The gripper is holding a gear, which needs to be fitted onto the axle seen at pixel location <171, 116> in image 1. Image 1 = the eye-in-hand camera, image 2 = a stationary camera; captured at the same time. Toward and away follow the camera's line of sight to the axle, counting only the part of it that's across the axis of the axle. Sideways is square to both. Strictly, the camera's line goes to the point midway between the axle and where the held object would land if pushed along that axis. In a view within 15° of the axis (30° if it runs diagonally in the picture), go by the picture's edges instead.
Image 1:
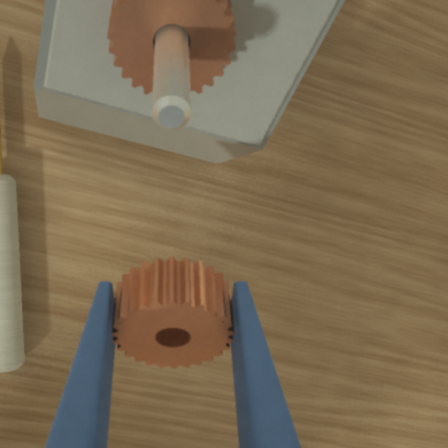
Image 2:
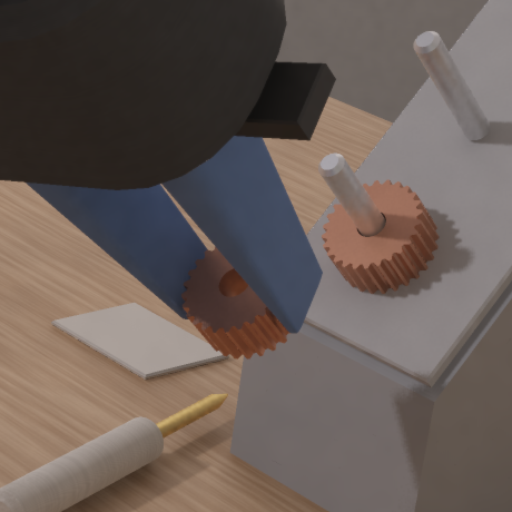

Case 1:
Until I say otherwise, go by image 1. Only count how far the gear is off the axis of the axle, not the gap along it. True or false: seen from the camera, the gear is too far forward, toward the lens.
False
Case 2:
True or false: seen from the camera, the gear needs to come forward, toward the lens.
True
